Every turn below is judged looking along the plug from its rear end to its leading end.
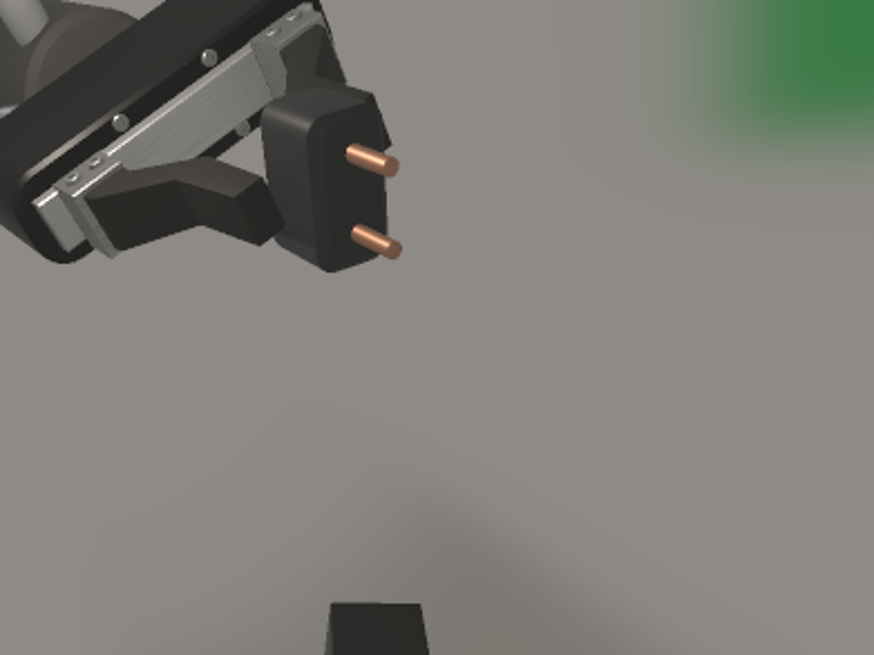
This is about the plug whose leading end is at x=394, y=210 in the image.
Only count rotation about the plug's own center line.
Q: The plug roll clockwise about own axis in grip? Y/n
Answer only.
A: no

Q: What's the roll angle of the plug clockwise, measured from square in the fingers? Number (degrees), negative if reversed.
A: -19
